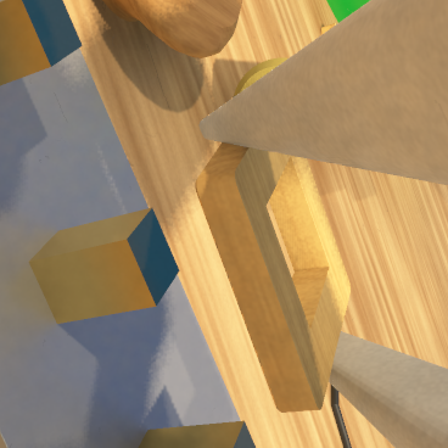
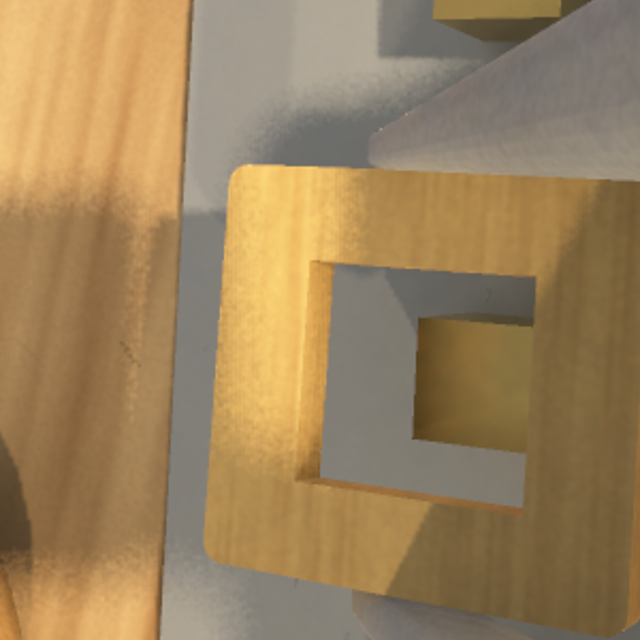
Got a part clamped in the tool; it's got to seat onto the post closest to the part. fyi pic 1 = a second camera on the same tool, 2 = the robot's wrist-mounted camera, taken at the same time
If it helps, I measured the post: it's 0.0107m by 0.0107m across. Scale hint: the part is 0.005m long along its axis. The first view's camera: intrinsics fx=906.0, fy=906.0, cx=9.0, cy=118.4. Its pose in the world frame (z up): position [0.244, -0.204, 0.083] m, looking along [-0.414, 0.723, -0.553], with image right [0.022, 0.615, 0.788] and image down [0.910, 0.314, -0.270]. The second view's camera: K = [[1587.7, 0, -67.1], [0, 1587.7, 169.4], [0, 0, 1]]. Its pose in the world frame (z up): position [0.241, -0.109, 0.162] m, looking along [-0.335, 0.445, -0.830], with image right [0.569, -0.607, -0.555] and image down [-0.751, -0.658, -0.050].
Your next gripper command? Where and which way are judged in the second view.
Tilt the part's back end 3° down in the image, pivoting on its leading end. Then slide it straight on.
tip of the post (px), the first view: [154, 255]
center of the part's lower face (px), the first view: [263, 244]
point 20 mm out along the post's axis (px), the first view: [285, 227]
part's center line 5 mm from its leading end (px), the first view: [299, 238]
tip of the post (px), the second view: [477, 384]
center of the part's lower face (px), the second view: [433, 381]
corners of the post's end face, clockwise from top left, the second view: [418, 317], [545, 328], [539, 455], [412, 439]
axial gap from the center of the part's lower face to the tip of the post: 16 mm
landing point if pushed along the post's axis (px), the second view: [489, 369]
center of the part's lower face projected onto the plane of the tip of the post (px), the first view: [155, 266]
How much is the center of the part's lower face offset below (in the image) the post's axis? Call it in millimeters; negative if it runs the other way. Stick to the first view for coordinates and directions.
2
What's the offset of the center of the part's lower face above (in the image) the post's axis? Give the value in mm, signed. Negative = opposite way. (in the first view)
-2
